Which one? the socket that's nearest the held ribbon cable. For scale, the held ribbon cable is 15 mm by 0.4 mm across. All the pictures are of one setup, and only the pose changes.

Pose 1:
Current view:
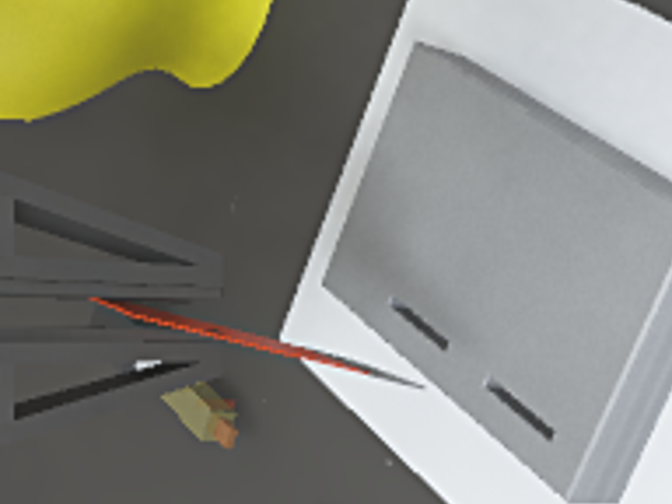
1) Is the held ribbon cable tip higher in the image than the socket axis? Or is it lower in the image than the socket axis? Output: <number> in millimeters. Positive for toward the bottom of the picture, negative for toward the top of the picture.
-3.1
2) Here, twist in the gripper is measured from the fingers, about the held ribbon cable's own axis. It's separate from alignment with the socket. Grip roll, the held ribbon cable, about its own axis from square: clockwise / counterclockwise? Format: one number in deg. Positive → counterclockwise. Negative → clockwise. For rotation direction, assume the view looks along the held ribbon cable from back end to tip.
-14
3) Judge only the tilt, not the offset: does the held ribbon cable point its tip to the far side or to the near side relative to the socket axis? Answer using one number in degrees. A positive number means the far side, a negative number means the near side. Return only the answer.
3
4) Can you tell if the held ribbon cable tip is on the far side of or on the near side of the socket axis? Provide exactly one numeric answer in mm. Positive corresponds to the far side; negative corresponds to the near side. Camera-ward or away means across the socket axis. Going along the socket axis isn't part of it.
2.1
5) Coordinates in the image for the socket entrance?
(517, 408)
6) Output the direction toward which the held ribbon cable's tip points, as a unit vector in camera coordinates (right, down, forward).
[0.62, 0.20, 0.76]
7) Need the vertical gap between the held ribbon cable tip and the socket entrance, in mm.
22.1 mm

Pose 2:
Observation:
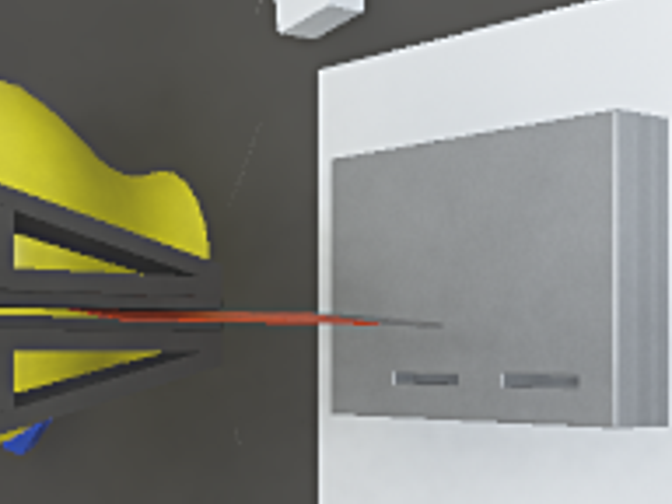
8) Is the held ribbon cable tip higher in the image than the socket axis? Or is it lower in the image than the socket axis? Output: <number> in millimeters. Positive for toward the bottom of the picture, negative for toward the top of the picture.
-8.4
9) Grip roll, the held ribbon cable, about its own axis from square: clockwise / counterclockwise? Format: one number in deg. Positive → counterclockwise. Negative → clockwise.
-6
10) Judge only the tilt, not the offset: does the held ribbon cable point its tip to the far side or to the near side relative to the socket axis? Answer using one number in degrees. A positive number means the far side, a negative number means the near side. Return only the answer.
0
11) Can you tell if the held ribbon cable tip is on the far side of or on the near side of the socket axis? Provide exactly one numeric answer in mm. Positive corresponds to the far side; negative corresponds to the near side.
-0.9
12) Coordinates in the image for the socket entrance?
(538, 381)
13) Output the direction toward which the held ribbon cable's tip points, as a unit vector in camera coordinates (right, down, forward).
[0.70, 0.00, 0.71]
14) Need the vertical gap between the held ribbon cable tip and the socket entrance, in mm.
24.8 mm

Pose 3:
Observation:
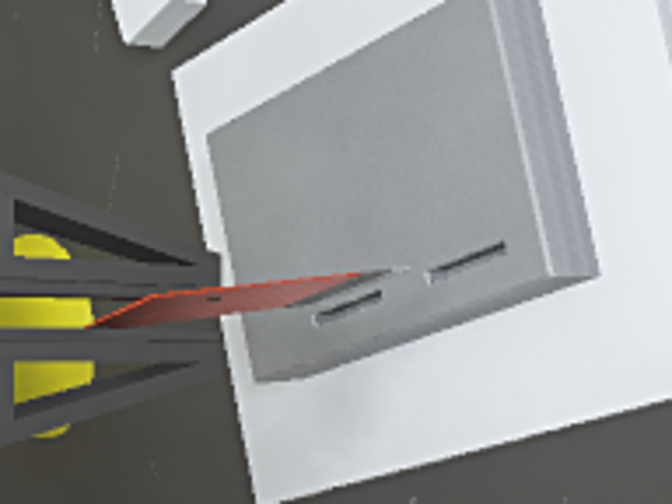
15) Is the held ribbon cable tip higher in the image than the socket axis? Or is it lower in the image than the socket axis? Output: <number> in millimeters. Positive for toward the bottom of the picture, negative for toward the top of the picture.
2.8
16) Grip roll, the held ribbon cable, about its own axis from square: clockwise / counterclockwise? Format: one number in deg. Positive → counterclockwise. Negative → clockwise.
16
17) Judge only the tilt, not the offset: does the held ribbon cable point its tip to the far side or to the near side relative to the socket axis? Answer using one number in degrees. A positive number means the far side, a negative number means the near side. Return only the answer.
7
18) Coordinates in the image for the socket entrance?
(464, 262)
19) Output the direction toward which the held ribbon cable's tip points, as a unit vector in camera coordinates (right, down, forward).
[0.51, -0.12, 0.85]
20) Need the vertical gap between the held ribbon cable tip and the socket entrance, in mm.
18.8 mm

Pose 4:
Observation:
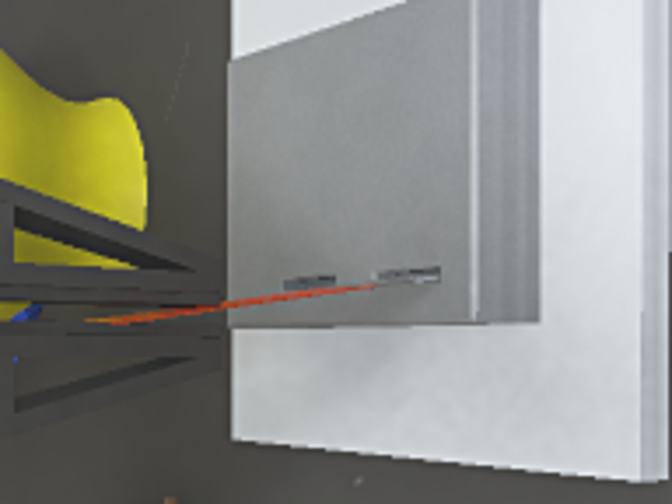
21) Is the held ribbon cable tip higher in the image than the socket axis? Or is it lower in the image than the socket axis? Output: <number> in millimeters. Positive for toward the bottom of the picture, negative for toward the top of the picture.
0.4
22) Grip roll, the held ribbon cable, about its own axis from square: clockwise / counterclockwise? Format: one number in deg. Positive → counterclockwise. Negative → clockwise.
0
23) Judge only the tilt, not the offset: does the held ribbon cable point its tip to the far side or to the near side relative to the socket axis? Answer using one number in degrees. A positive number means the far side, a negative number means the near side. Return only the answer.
5
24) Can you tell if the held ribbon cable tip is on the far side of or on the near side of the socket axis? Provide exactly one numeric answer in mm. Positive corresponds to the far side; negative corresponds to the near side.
-4.0
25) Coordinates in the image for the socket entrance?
(405, 276)
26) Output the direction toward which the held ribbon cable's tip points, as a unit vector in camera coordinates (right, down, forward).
[0.69, -0.15, 0.71]
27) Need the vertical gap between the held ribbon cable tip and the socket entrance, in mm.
2.9 mm

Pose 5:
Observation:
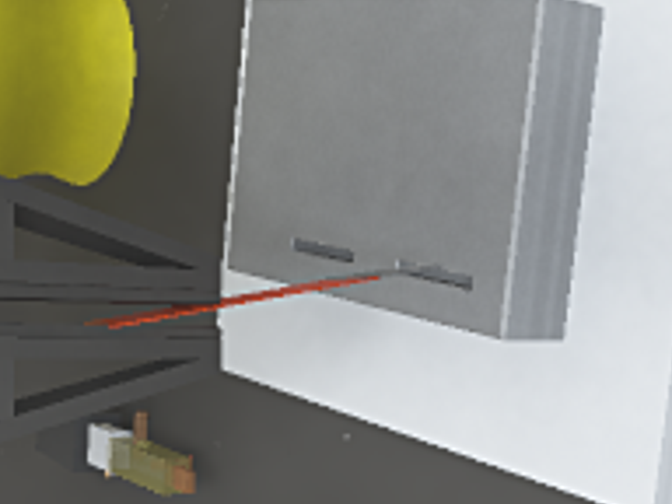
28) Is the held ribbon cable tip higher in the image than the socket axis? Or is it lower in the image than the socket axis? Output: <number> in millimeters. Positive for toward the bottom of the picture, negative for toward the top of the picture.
-0.8
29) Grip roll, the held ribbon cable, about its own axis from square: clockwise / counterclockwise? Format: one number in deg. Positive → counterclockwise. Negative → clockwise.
0
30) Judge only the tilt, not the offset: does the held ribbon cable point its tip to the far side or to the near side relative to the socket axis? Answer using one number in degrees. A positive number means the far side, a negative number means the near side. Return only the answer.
-4
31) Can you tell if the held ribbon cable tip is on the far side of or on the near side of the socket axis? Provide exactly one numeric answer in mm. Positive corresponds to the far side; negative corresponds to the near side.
-3.0
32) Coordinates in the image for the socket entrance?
(432, 275)
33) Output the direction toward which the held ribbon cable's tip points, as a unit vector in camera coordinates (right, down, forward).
[0.74, -0.19, 0.65]
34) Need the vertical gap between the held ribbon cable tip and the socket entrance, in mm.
5.8 mm

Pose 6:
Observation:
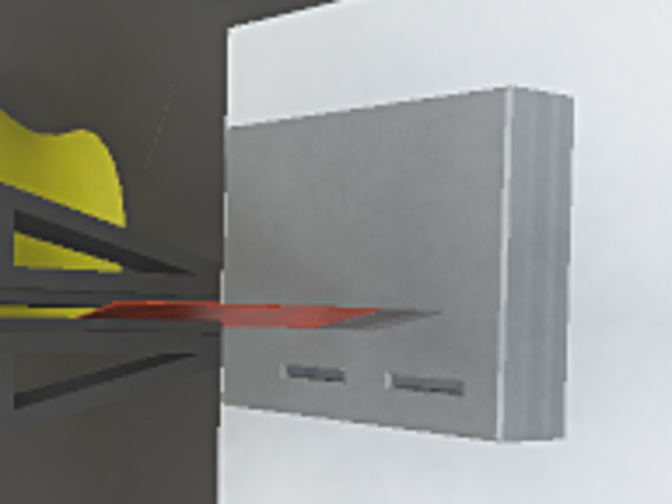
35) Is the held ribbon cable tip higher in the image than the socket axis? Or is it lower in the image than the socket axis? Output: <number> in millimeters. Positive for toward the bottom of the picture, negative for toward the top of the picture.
-8.5
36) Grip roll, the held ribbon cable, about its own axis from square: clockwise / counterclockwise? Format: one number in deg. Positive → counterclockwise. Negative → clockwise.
8
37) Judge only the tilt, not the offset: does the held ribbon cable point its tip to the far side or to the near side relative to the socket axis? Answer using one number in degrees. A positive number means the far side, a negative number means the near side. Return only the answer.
0
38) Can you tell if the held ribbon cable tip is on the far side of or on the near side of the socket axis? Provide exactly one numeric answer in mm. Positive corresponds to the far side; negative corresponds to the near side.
2.2
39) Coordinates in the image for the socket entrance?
(424, 384)
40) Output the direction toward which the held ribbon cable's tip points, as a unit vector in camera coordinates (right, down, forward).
[0.72, 0.00, 0.70]
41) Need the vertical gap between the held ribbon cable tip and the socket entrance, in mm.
0.9 mm

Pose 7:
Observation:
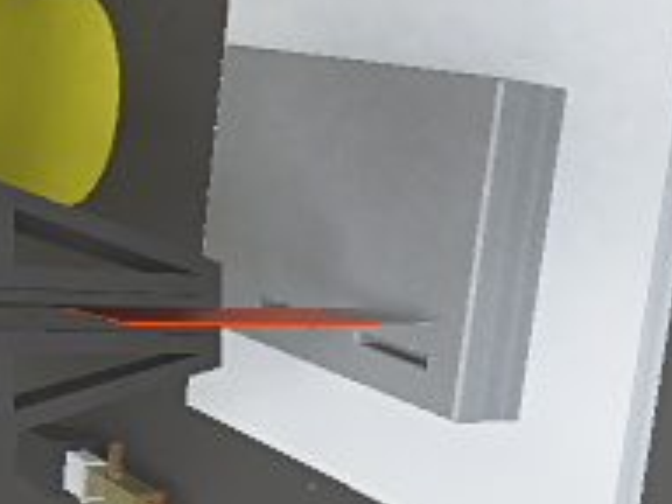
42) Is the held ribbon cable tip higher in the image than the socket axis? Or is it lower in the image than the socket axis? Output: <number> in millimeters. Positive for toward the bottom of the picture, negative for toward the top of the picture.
-4.4
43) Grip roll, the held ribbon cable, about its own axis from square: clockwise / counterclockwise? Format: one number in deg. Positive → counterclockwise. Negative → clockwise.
-8
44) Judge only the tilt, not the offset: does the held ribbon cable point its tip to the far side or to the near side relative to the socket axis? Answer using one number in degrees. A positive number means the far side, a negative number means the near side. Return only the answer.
0
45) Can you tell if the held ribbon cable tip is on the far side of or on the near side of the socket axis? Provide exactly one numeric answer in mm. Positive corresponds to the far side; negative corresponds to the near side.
-5.1
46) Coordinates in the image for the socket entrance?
(390, 349)
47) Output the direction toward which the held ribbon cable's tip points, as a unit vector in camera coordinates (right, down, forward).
[0.71, -0.01, 0.70]
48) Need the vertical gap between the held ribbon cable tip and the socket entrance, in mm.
0.7 mm

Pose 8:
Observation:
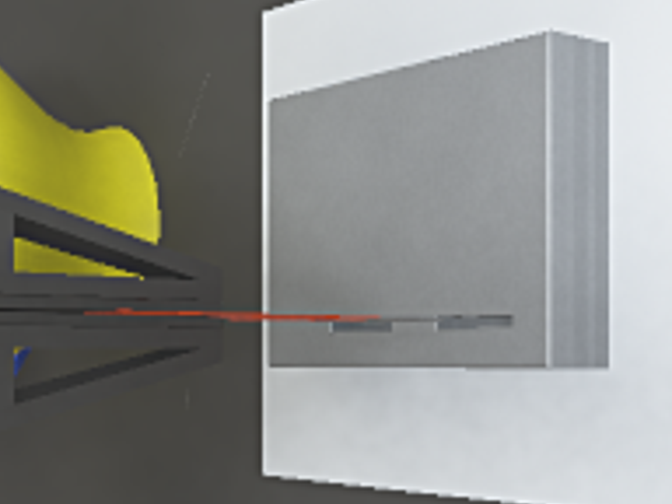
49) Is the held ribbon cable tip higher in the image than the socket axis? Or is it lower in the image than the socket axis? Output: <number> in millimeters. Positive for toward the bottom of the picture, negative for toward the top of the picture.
0.0
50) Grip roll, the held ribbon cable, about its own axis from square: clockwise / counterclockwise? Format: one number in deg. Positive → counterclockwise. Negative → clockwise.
0
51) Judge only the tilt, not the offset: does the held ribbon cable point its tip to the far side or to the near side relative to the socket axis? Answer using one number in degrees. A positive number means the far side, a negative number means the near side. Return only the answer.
0
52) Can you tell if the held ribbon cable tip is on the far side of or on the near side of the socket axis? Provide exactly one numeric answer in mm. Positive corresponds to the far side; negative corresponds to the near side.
0.0
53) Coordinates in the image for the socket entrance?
(472, 322)
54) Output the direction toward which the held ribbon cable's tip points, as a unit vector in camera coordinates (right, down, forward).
[0.71, 0.00, 0.70]
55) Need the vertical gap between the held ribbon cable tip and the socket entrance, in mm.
11.0 mm
